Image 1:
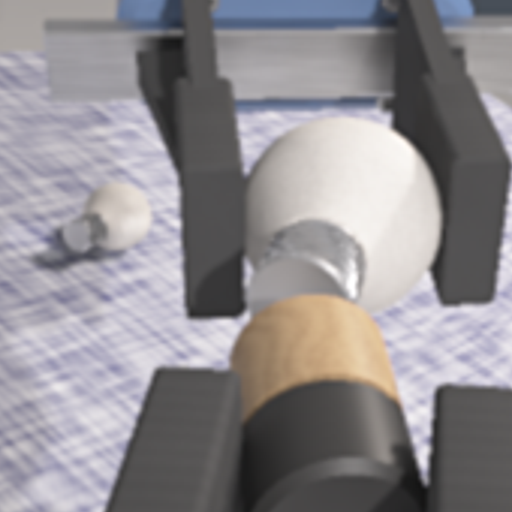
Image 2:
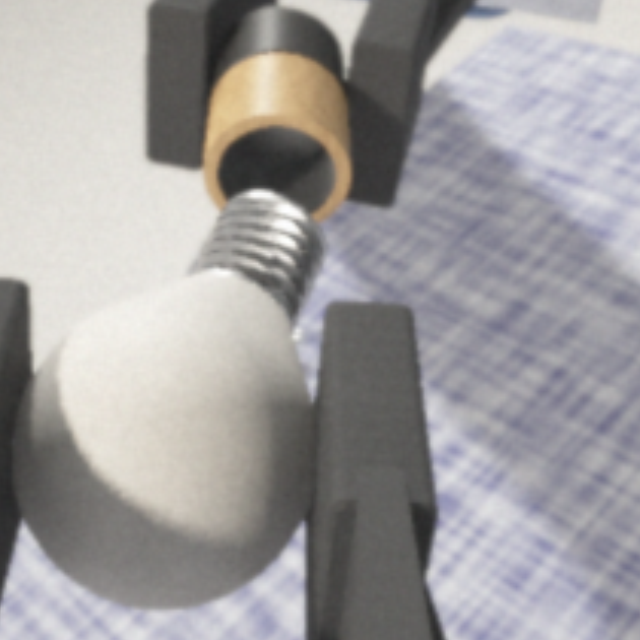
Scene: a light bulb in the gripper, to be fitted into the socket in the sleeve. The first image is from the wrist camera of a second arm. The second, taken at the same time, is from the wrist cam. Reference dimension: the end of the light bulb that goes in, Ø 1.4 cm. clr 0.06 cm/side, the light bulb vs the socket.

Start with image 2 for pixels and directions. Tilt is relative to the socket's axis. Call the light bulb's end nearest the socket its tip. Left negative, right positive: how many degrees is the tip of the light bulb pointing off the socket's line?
18°
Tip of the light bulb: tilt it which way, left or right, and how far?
18° to the left
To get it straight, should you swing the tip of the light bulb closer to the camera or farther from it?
farther
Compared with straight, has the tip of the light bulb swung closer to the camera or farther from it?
closer
